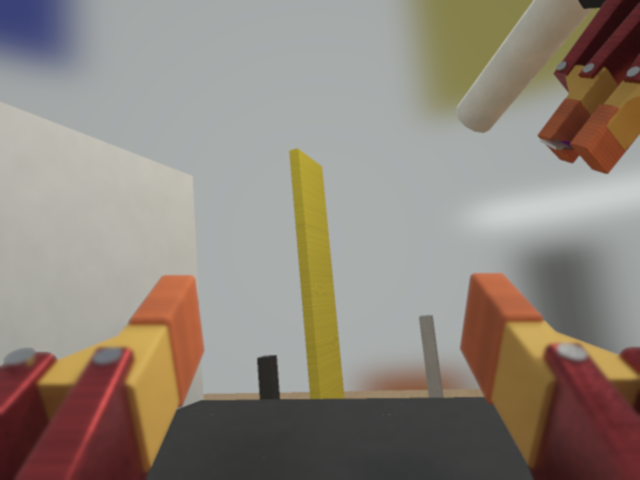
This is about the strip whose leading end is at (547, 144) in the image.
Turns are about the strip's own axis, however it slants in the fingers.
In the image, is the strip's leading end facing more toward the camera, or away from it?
toward
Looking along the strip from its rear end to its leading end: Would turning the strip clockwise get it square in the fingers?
yes
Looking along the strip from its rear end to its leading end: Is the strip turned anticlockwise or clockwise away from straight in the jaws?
anticlockwise
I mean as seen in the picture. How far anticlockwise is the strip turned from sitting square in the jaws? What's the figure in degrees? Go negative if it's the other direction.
-9
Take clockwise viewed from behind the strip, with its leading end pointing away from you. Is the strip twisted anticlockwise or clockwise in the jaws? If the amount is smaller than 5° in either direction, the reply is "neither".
anticlockwise
